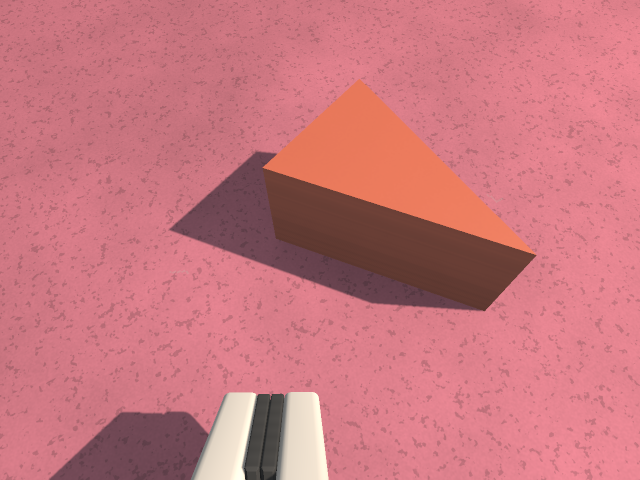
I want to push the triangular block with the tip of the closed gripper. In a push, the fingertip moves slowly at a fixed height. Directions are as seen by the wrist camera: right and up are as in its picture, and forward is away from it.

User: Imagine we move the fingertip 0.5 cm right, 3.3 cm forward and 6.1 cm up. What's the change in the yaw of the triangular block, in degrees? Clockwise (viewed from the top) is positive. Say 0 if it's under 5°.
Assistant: 35
